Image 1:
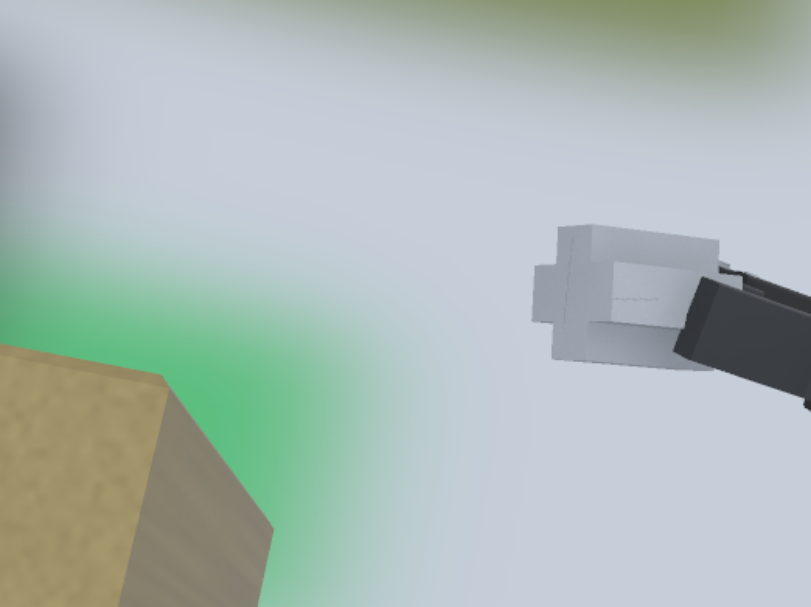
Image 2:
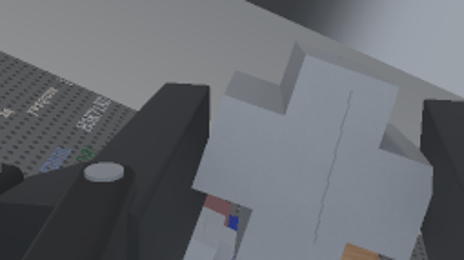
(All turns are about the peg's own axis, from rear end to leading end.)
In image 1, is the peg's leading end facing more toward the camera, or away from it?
toward

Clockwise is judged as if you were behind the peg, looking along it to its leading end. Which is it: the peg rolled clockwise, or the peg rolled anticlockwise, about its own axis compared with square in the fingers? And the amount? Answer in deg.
clockwise, 16 degrees

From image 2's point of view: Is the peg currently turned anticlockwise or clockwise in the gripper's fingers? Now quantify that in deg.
clockwise, 16 degrees

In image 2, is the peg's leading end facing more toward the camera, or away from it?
away
